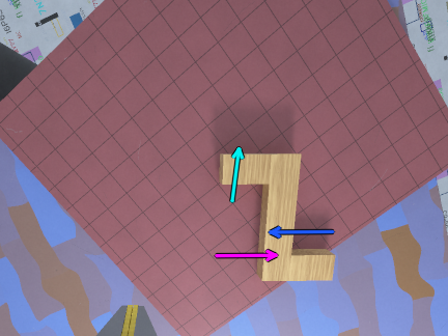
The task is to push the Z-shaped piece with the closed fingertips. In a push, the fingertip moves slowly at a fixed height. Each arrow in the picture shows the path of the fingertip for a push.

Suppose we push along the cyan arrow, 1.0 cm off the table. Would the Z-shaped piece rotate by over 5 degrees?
Yes
